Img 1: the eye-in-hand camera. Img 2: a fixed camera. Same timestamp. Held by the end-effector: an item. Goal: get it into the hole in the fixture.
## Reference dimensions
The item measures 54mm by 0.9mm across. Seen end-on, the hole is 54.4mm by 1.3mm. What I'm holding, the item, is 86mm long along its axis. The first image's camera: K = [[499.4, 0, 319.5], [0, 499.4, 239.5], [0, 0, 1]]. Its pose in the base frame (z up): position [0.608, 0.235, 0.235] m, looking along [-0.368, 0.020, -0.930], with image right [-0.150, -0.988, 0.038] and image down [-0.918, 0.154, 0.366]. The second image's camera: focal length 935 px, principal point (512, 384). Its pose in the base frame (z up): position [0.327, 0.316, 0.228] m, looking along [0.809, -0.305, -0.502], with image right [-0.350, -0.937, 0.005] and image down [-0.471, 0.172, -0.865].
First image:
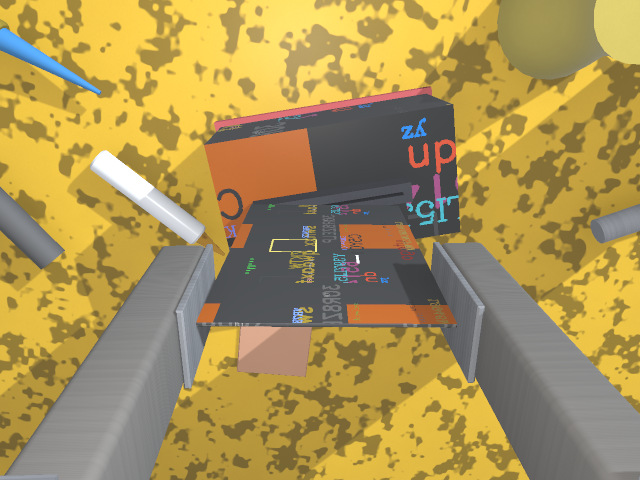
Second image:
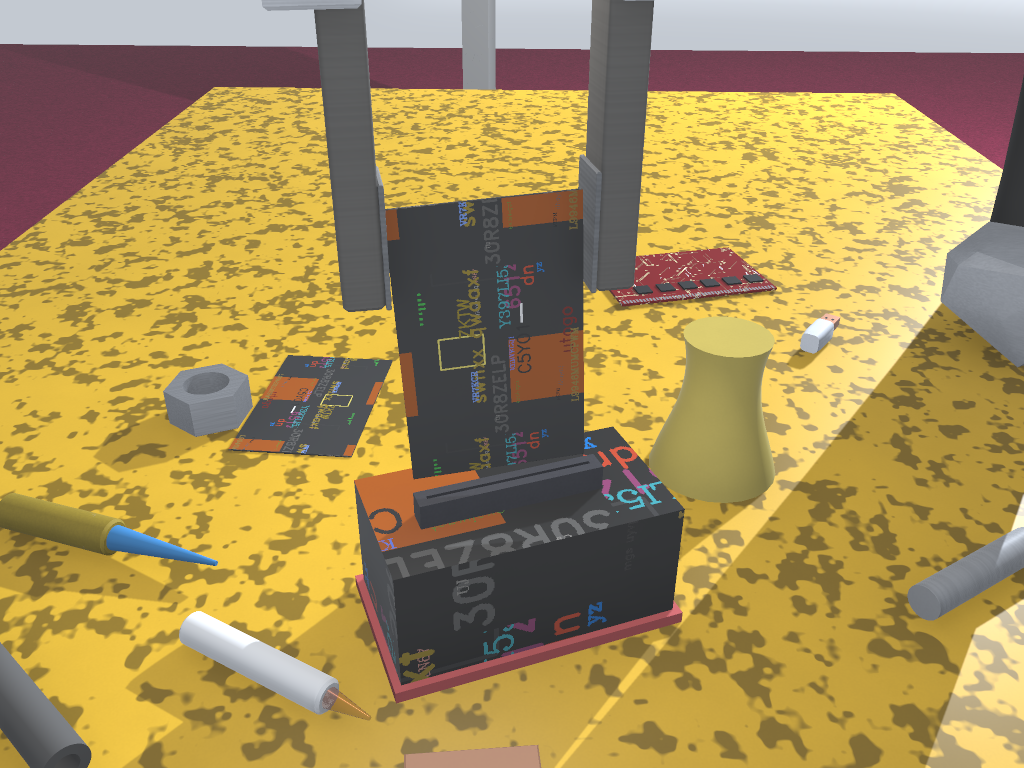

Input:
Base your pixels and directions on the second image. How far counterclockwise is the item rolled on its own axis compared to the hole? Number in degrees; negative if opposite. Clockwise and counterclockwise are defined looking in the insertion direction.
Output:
-9
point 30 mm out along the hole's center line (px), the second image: (510, 397)
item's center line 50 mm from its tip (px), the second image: (491, 320)
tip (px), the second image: (499, 465)

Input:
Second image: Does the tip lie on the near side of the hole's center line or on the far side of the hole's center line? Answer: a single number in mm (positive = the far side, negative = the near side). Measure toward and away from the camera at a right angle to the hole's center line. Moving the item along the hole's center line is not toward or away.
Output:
0.5

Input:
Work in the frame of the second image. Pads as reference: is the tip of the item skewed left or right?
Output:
right
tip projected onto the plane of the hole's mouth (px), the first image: (324, 202)

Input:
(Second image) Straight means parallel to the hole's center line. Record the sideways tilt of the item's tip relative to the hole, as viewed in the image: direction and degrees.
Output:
Right, 3°
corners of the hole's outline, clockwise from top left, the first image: (263, 214), (400, 192), (401, 195), (264, 217)
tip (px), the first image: (324, 205)

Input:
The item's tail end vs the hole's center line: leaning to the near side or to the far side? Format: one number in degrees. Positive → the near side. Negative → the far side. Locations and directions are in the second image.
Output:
0
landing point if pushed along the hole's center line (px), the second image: (499, 478)
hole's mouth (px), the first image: (332, 204)
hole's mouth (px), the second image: (510, 479)
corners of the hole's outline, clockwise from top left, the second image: (429, 495), (585, 461), (587, 463), (430, 498)
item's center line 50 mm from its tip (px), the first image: (325, 258)
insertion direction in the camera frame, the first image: [-0.04, -0.37, 0.93]
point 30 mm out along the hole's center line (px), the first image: (338, 232)
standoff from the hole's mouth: 4.8 mm
